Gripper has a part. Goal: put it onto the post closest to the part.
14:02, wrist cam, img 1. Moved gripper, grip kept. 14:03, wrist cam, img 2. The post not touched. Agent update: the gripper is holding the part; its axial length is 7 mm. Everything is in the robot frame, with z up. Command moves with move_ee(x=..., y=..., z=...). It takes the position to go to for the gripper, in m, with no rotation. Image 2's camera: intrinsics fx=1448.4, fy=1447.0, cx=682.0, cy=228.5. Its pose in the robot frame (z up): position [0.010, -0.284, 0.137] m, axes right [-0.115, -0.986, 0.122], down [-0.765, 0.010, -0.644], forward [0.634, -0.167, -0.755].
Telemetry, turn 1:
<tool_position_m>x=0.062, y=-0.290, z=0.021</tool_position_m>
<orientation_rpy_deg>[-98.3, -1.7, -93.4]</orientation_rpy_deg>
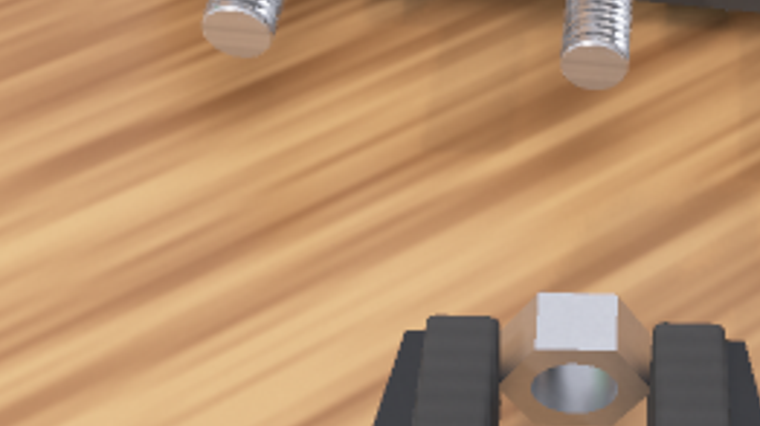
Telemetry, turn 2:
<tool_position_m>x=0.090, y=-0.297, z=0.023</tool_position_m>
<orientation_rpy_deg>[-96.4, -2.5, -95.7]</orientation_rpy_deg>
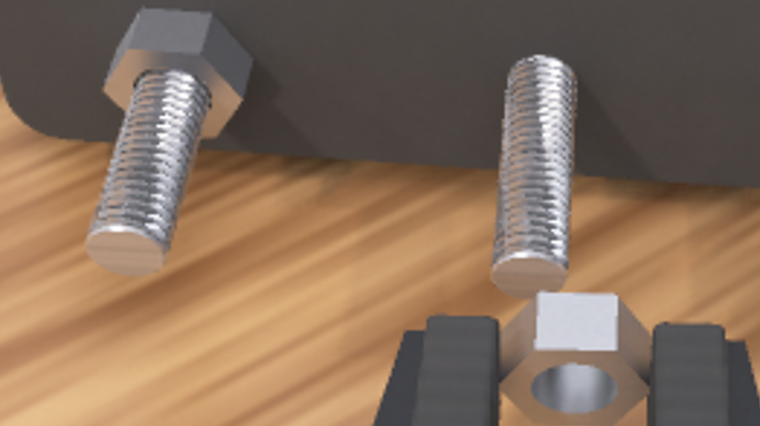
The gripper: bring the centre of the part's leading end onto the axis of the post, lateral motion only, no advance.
move_ee(x=0.090, y=-0.292, z=0.022)
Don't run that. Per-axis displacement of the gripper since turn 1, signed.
x=0.028, y=-0.007, z=0.002
